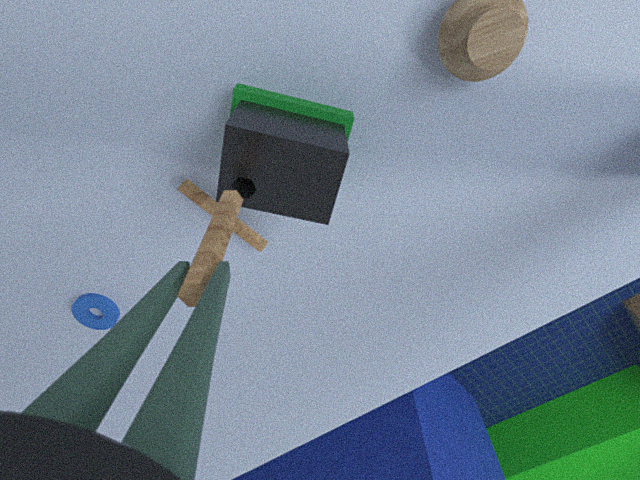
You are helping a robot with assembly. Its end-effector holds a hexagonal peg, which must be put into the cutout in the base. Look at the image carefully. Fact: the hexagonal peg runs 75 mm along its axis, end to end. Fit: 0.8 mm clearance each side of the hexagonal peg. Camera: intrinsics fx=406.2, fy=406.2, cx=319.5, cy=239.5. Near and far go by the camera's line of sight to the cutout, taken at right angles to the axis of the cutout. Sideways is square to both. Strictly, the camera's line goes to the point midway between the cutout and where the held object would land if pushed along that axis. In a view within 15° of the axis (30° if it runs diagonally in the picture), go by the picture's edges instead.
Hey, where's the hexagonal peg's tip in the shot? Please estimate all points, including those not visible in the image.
(231, 199)
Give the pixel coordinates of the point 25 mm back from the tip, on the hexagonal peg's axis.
(221, 224)
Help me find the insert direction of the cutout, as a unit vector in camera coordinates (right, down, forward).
[-0.01, -0.54, 0.84]
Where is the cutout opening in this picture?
(243, 188)
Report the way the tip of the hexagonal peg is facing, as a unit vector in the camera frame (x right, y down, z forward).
[-0.01, -0.54, 0.84]
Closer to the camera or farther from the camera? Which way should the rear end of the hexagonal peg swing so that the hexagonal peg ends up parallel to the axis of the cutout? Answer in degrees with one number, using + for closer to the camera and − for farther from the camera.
0
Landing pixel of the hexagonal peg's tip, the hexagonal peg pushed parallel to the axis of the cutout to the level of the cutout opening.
(236, 186)
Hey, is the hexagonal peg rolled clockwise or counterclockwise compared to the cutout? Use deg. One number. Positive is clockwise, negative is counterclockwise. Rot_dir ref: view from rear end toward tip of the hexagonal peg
-14
